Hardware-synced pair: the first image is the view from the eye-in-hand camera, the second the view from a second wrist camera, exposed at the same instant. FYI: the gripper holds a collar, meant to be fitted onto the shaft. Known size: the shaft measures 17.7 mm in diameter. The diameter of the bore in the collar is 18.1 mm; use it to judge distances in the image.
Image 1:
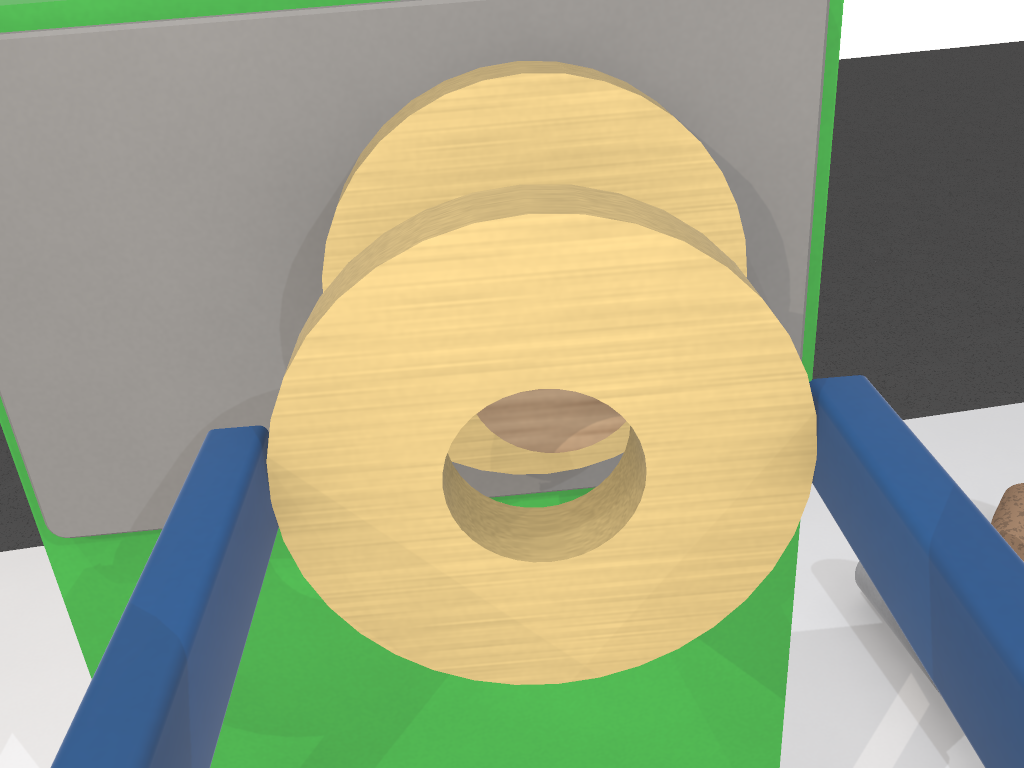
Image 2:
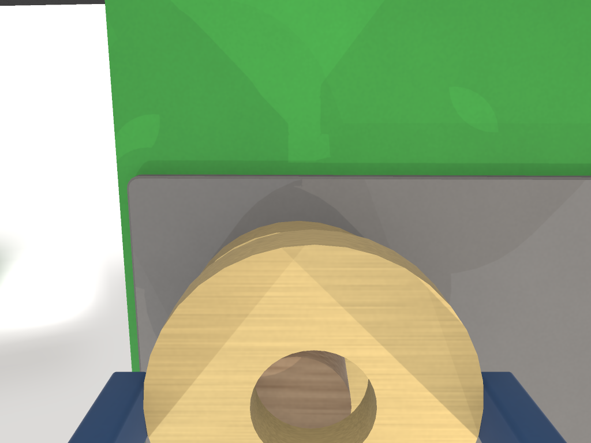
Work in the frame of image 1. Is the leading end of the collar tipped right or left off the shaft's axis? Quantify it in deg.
1.2° right
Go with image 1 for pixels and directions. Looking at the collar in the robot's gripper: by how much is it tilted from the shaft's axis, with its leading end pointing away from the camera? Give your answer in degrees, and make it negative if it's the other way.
0.0
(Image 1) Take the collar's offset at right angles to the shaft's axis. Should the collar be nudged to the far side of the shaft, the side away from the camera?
No
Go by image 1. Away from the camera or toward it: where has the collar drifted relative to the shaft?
Away from it
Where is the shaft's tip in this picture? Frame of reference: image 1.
[557, 372]
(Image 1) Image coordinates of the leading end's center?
[537, 429]
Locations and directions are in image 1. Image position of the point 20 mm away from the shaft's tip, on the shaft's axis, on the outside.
[587, 487]
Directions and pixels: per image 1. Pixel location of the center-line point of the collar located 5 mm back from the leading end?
[541, 456]
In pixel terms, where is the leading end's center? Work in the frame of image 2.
[311, 377]
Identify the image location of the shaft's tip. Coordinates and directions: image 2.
[296, 407]
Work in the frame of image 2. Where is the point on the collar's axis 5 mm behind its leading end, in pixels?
[312, 394]
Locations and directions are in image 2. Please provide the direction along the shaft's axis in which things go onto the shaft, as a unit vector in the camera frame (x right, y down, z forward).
[0.02, -0.23, 0.97]
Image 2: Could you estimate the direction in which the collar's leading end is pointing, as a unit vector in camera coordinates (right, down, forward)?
[0.00, -0.23, 0.97]
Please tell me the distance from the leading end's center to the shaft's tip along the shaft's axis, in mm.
0.7
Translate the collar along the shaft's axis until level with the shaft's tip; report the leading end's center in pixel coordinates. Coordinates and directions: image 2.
[311, 375]
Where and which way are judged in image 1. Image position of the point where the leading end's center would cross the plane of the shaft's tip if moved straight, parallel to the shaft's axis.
[536, 426]
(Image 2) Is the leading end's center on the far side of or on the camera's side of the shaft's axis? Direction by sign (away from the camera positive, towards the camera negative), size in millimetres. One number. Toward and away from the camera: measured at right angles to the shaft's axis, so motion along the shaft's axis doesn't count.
-5.6
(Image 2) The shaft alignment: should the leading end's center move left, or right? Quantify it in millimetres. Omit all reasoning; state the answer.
2.3 mm left
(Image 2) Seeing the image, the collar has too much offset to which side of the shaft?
The right
